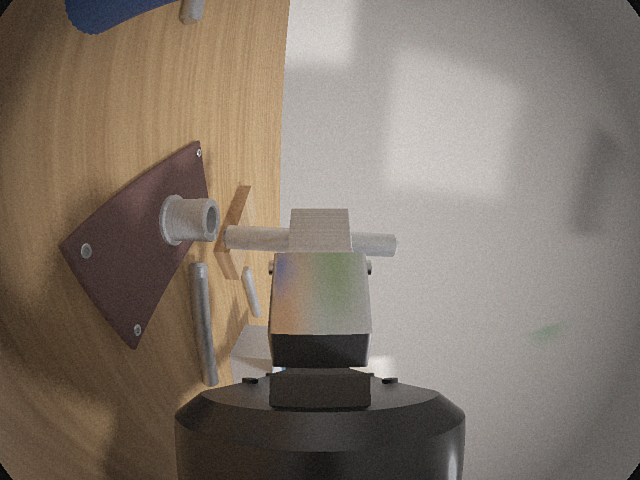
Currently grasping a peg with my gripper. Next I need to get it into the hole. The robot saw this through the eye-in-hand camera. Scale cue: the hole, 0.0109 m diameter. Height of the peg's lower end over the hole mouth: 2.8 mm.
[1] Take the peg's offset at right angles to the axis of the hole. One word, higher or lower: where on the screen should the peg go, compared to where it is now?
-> higher

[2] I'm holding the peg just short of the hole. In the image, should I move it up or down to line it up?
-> up

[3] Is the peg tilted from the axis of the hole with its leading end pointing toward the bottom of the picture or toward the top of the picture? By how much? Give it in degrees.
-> 1 deg up

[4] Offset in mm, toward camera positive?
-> -8.2 mm

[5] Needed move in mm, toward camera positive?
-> 8.2 mm

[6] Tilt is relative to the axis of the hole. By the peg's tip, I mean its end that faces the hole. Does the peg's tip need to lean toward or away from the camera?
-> It needs to lean away from the camera.

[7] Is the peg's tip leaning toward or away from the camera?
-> It's leaning toward the camera.

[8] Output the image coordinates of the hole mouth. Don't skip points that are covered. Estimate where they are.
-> (212,220)

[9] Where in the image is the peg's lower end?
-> (224,236)

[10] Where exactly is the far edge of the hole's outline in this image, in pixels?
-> (217,220)

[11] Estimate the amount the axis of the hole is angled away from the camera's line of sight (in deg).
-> 66

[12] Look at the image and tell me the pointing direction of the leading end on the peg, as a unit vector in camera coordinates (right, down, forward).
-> [-1.00, -0.05, -0.08]

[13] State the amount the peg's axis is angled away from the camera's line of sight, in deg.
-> 72

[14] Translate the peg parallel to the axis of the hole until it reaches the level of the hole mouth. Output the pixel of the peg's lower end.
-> (219,236)

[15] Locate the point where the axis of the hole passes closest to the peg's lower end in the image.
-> (218,220)
